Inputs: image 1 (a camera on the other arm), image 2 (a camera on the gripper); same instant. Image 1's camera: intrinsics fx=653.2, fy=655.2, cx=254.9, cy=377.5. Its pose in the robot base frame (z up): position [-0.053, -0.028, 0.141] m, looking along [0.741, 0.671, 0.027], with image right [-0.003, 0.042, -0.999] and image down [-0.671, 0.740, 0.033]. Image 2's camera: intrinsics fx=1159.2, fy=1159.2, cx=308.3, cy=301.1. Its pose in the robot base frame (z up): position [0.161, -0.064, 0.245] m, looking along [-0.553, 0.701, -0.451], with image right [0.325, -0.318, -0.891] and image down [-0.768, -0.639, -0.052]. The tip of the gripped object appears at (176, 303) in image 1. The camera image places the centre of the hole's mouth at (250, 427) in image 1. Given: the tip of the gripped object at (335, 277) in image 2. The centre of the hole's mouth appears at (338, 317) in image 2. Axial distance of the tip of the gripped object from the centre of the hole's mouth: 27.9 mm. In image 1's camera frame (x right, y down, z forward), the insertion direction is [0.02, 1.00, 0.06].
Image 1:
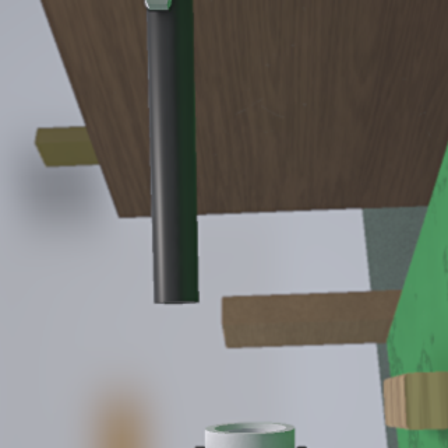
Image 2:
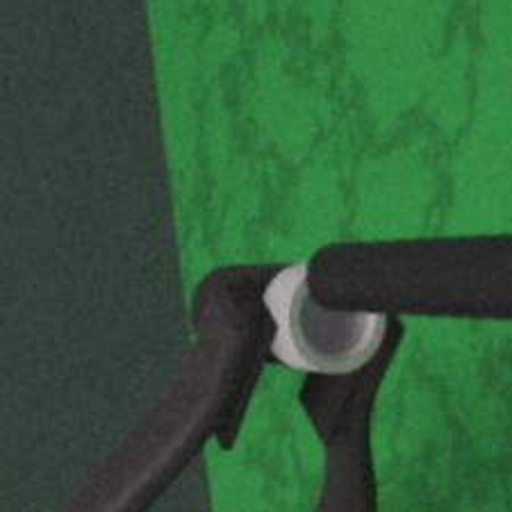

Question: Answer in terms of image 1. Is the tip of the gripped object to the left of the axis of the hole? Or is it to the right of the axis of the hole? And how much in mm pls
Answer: Left, 15.9 mm

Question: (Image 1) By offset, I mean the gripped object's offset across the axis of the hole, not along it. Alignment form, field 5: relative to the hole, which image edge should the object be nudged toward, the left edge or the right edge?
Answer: Right edge

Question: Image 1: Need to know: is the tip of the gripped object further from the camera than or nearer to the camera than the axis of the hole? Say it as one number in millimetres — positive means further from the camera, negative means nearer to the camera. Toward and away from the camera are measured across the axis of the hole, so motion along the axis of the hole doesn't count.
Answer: 7.7

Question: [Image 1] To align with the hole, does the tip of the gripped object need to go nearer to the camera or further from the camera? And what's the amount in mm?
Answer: Nearer, 7.7 mm

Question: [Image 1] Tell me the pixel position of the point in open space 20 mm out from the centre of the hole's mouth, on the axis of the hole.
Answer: (248, 336)

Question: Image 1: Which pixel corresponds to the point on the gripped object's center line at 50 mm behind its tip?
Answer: (171, 77)

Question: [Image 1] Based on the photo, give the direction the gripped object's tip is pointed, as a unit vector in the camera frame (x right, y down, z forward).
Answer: [0.02, 1.00, 0.06]

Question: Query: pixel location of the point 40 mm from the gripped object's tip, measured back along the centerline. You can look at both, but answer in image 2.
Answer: (499, 277)

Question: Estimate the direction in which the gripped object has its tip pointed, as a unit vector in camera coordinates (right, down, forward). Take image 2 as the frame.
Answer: [-0.47, -0.02, 0.88]

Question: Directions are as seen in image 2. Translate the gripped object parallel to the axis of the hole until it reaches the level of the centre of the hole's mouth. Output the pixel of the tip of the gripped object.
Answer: (256, 277)

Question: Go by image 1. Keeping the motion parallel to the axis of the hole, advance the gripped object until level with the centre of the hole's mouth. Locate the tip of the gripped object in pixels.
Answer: (179, 424)
